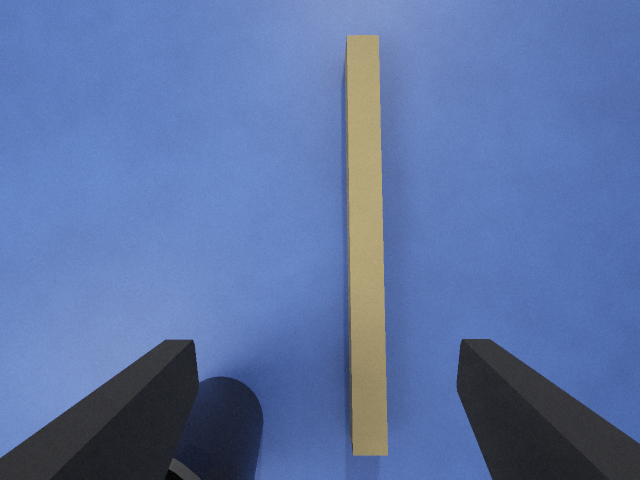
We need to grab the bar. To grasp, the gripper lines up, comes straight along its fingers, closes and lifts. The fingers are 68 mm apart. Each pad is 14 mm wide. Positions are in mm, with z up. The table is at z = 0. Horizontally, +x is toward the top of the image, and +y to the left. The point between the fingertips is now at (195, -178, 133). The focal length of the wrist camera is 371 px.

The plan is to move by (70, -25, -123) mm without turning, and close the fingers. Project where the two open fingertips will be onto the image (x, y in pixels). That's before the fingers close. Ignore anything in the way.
(312, 195) and (425, 194)

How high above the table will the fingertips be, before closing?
10 mm

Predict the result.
It's held firmly, and lifts cleanly.

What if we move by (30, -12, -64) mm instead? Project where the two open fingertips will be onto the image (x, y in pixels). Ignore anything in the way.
(277, 258) and (432, 258)

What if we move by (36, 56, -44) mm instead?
(96, 240) and (270, 239)

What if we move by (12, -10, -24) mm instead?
(252, 307) and (461, 307)

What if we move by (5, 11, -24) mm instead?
(189, 329) and (398, 329)
